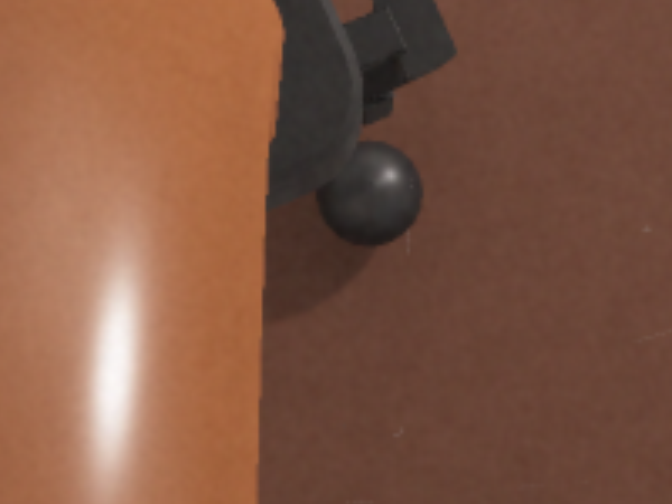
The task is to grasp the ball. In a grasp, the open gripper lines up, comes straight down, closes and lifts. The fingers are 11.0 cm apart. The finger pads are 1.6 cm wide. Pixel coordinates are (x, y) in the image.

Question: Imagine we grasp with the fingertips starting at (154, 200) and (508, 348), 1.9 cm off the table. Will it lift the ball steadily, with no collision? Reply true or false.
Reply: false
